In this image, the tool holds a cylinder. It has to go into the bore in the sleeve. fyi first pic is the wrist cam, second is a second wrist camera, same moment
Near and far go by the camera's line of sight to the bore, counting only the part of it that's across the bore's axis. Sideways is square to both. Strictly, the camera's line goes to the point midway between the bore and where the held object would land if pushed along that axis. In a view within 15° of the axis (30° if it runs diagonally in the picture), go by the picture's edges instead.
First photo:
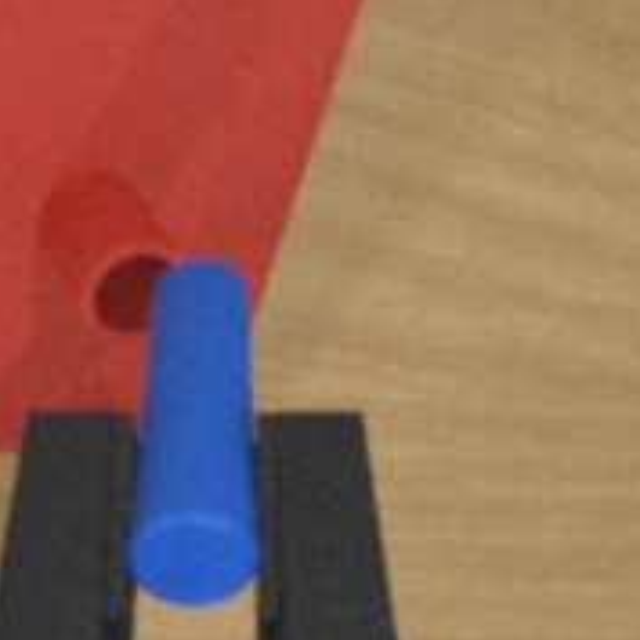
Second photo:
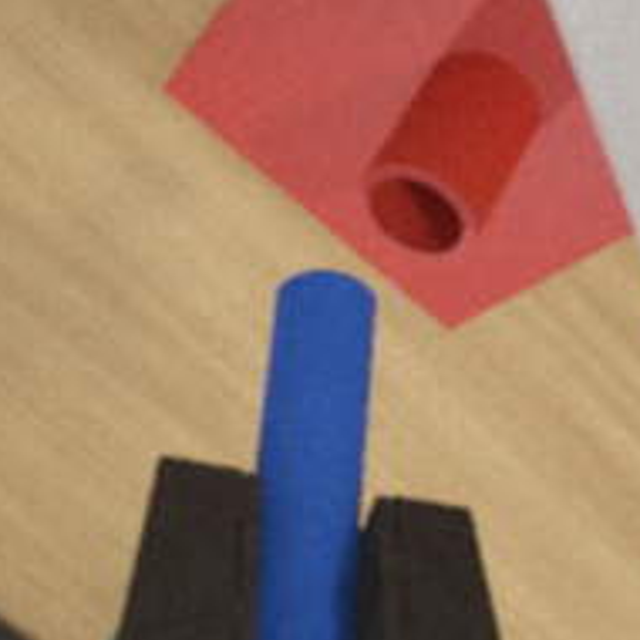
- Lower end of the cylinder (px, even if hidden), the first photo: [200, 296]
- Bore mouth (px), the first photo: [137, 294]
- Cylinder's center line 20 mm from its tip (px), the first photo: [198, 387]
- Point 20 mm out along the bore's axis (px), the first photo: [187, 373]
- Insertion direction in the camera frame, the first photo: [-0.37, -0.50, 0.78]
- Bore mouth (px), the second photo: [414, 216]
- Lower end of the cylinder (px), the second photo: [327, 292]
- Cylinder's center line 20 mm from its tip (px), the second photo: [312, 439]
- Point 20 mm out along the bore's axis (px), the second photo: [346, 332]
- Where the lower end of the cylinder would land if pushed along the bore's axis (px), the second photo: [368, 224]
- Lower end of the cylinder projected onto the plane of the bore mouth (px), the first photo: [168, 251]

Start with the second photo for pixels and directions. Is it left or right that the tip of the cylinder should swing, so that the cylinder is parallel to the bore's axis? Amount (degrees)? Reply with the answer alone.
22° right

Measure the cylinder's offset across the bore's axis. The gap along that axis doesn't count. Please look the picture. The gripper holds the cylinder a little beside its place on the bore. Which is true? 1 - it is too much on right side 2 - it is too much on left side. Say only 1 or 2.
2

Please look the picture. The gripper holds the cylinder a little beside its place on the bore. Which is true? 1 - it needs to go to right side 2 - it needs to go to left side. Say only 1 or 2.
1

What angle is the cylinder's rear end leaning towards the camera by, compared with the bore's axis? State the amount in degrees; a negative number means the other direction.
0

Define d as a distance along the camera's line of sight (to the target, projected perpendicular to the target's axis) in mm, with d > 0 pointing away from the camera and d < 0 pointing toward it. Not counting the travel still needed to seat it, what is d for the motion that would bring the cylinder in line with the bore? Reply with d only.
-6.1

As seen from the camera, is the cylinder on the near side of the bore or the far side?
far

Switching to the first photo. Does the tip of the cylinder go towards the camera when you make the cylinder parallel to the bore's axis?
Yes

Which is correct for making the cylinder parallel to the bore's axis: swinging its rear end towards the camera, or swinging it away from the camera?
Away
